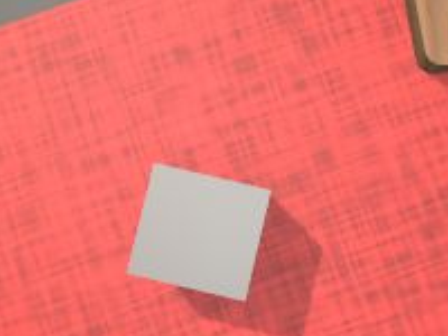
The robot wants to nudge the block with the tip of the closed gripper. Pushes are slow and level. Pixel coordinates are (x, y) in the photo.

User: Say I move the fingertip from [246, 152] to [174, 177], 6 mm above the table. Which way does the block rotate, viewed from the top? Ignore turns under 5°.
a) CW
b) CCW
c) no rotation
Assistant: b

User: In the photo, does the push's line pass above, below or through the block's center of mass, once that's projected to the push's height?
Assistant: Above it

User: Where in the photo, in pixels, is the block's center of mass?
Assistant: [207, 229]

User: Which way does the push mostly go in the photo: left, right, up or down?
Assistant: left
